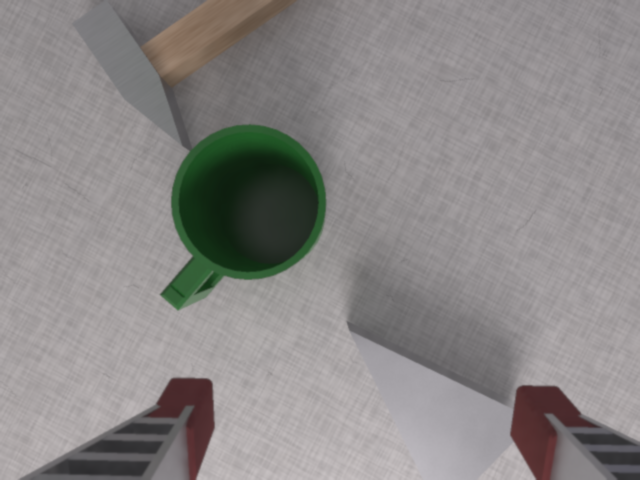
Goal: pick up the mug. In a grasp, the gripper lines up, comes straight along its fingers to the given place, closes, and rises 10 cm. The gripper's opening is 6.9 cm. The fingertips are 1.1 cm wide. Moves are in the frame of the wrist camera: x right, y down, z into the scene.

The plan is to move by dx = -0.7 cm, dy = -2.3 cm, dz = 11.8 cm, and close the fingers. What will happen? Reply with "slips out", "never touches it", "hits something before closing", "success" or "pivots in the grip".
hits something before closing
